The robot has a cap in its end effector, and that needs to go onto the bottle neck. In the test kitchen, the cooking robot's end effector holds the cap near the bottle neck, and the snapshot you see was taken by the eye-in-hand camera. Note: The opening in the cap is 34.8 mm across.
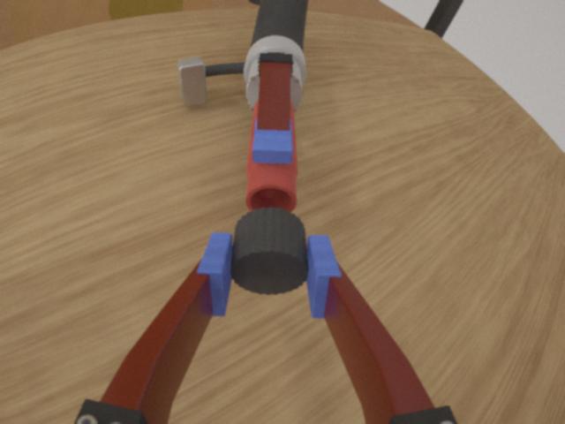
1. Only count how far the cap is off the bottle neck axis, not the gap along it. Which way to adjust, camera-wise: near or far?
Far.

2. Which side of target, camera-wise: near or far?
Near.

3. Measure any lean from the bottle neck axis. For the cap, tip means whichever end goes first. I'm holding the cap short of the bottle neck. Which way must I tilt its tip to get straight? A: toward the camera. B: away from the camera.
A

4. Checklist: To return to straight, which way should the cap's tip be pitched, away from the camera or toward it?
The tip should be pitched 5° toward the camera.
